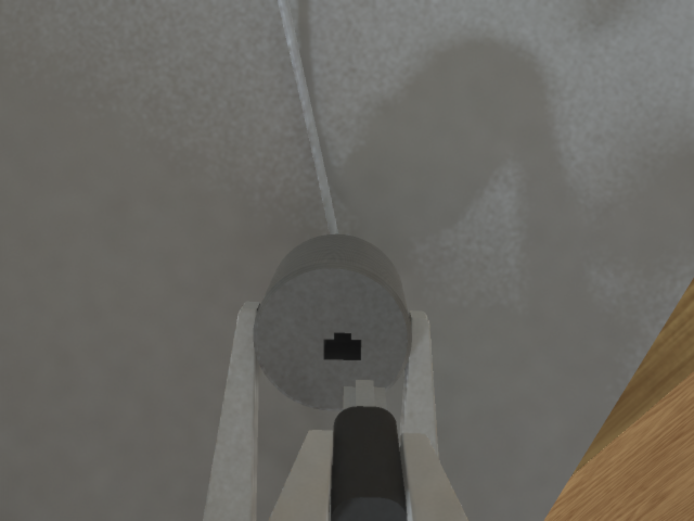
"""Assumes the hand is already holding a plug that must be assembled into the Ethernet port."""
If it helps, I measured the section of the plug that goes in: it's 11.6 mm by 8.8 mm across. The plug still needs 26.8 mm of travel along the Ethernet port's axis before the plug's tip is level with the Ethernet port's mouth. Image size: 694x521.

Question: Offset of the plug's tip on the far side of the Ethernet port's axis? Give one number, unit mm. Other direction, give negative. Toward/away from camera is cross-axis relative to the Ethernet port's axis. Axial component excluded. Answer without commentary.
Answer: 2.8
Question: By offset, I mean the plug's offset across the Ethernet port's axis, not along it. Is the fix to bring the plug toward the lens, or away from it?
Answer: Toward the lens, 2.8 mm.
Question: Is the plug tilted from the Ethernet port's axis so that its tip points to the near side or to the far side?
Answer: near side
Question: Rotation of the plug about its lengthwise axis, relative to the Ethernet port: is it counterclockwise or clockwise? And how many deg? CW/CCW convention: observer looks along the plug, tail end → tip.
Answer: 1° clockwise
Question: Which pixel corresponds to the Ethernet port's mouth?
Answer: [342, 349]
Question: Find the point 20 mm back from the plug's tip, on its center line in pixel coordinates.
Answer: [365, 437]
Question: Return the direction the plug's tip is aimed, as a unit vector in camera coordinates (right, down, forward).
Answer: [0.00, -0.32, 0.95]
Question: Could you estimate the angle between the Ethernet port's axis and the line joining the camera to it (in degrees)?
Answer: 23
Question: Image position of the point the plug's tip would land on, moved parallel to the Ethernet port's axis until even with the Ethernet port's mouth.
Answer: [363, 358]
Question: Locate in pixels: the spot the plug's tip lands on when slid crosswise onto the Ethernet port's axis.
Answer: [340, 387]
